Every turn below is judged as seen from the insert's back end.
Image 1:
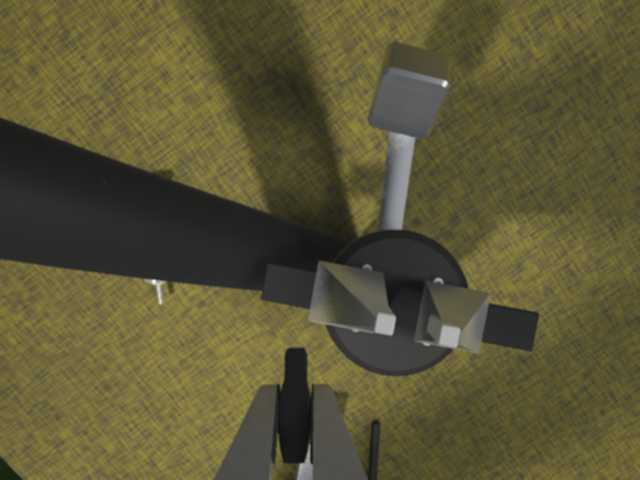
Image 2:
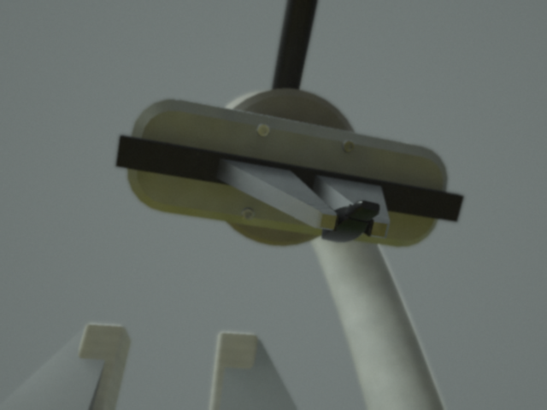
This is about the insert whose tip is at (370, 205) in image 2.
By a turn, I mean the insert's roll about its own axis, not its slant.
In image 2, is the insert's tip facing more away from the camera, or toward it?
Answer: toward
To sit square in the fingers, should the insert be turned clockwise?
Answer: yes
